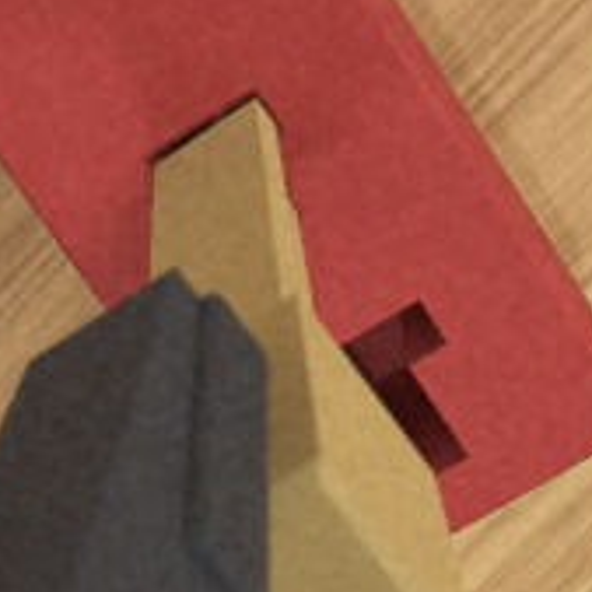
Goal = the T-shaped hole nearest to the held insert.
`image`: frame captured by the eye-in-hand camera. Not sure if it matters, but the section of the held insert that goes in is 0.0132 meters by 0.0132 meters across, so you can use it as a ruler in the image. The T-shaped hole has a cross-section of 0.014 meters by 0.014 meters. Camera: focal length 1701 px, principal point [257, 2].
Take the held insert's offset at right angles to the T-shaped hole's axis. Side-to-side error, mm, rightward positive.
1 mm
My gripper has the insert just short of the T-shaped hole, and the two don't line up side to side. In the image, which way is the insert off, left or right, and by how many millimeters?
Right, 1 mm
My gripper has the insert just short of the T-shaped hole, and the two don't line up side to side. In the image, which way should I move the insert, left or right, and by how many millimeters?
Left, 1 mm
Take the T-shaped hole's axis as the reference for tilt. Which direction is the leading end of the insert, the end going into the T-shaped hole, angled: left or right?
left
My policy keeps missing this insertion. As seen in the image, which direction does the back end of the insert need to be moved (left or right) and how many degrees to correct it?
Left, 2 degrees
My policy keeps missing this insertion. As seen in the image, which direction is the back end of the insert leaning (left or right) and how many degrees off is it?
Right, 2 degrees
